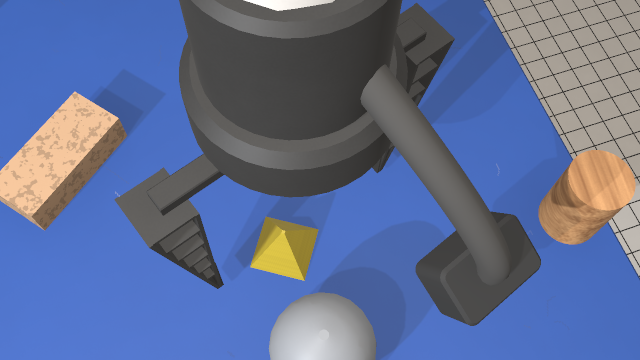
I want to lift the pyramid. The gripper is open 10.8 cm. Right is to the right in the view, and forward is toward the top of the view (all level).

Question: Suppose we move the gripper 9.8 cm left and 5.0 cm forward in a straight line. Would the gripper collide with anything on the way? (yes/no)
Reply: yes
